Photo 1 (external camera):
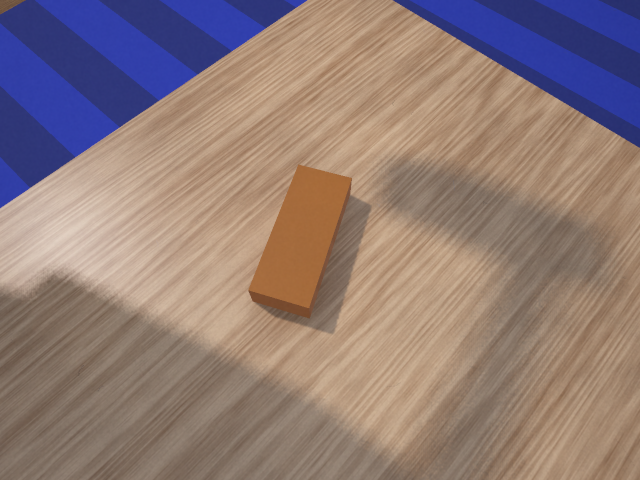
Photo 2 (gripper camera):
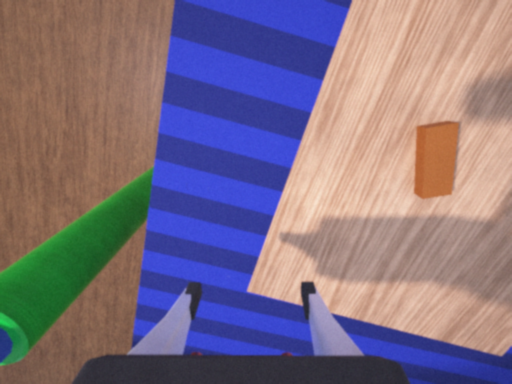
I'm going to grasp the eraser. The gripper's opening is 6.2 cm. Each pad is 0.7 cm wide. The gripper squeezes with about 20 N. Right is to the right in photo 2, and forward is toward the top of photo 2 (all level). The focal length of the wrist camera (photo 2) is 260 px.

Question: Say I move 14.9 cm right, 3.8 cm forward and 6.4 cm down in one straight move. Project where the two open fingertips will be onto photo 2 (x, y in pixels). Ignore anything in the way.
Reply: (403, 195) and (483, 194)

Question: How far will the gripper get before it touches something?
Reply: All the way

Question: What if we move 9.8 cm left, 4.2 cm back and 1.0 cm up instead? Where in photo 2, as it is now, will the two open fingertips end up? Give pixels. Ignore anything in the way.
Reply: (56, 345) and (148, 346)

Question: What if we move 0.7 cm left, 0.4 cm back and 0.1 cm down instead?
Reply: (192, 291) and (289, 291)

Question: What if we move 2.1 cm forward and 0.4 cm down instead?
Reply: (200, 255) and (301, 254)

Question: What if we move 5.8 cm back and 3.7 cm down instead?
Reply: (216, 310) and (290, 310)

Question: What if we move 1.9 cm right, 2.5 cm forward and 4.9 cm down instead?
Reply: (238, 217) and (319, 215)

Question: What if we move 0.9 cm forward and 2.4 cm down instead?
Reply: (208, 253) and (296, 252)

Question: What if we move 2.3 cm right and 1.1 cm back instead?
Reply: (239, 302) and (336, 302)

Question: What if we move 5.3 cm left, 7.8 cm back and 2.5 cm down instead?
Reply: (152, 339) and (226, 339)
